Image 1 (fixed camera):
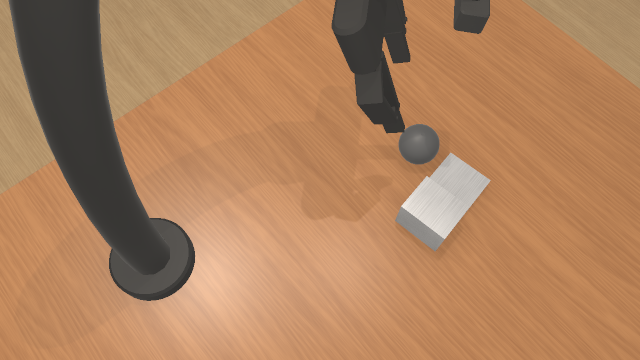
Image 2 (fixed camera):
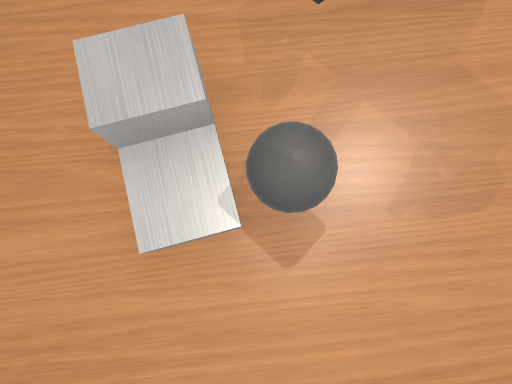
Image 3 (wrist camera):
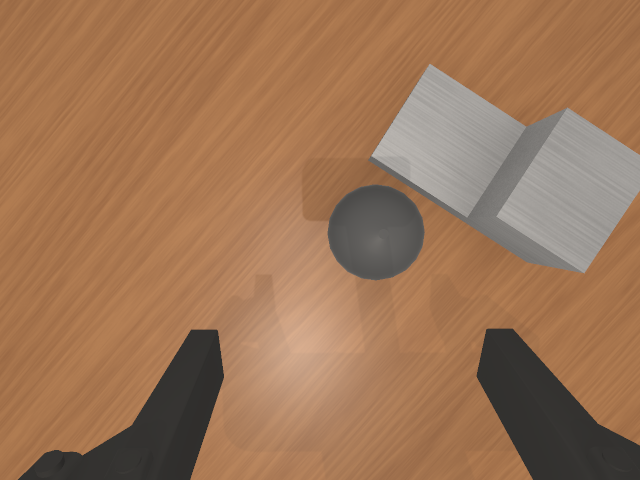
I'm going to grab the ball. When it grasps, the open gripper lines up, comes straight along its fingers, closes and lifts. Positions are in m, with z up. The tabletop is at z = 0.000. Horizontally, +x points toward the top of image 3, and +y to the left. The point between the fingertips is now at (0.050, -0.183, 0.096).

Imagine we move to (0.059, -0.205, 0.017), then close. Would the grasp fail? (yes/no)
yes

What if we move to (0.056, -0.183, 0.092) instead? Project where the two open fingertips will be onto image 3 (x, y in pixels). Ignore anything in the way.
(224, 331) and (475, 330)

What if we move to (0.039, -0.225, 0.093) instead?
(353, 384) and (604, 383)
